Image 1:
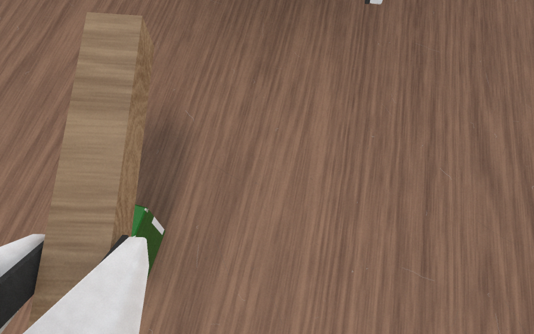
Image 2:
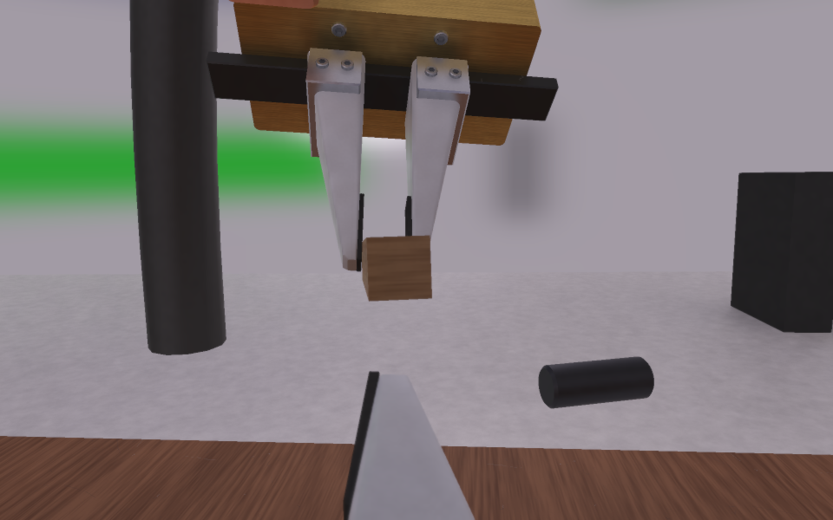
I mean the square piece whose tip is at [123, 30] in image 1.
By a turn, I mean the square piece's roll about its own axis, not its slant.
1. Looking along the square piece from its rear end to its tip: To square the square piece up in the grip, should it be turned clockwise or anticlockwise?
Anticlockwise
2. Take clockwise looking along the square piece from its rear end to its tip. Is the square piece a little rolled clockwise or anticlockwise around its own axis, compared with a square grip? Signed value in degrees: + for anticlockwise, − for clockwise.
-4.5
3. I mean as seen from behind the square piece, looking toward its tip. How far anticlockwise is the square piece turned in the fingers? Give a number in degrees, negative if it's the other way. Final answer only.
-4.5
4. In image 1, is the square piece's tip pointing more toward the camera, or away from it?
Away
